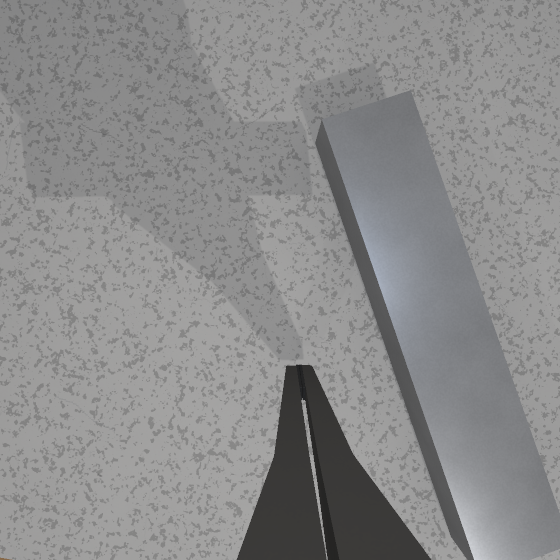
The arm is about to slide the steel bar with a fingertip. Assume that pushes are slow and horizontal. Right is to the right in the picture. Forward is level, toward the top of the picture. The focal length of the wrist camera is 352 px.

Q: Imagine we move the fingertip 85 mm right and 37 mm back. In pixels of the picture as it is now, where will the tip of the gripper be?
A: (500, 456)

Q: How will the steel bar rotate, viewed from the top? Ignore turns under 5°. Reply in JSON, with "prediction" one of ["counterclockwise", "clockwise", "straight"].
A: {"prediction": "counterclockwise"}

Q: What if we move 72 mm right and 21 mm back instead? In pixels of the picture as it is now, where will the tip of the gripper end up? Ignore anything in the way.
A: (469, 418)

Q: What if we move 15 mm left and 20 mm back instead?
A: (263, 418)
